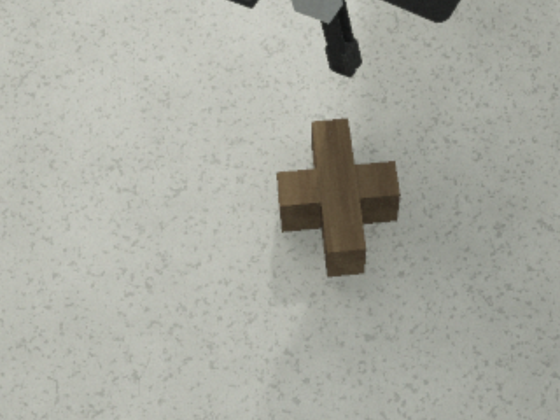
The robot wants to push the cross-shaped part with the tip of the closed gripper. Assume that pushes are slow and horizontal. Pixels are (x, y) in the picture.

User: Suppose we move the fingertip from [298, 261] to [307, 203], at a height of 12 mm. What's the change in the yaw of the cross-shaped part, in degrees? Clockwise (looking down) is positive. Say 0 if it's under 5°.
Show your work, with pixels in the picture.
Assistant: In the picture, it goes mostly up.
The center of mass is at [337, 197].
The push's line passes left of the center of mass.
Pushing up, left of the center of mass, turns it clockwise.
Answer: 26
